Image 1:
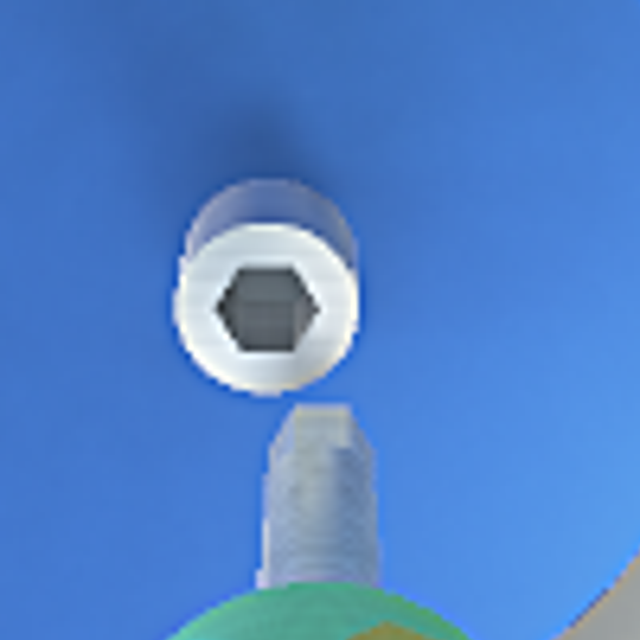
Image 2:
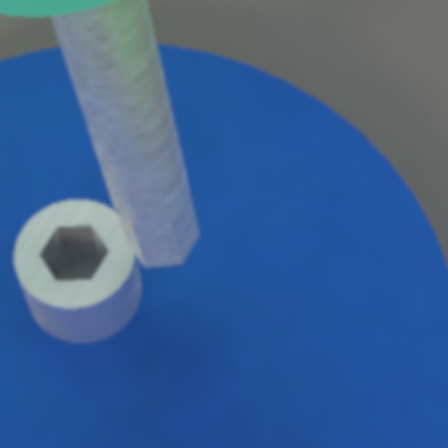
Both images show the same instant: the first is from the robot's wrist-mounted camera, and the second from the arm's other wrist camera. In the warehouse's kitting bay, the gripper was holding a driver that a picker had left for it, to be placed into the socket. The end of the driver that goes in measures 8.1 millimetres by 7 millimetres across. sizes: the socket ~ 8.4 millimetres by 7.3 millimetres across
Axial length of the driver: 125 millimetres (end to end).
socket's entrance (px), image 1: [266, 309]
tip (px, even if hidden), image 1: [320, 447]
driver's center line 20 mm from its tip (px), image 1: [320, 548]
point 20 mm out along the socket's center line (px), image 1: [258, 418]
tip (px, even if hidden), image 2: [163, 240]
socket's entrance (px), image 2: [74, 252]
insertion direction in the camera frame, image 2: [0.22, 0.40, 0.89]
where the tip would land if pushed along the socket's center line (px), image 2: [165, 257]
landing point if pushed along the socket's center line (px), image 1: [321, 424]

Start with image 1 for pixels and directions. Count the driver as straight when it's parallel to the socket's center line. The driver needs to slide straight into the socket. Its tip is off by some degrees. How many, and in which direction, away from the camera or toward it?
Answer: 6 degrees, away from the camera.

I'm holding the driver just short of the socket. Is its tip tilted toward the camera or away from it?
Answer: Away from the camera.

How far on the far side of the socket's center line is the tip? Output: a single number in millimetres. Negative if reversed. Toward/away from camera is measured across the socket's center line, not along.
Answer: 9.6

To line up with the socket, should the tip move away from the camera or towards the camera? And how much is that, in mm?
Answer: 9.6 mm towards

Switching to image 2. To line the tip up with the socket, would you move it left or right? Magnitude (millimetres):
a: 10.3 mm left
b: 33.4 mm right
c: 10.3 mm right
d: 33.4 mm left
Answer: a

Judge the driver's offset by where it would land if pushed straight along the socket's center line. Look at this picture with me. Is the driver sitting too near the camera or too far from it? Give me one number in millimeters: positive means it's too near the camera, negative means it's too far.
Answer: +2.9 mm

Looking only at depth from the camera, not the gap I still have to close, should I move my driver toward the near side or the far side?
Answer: Toward the far side.
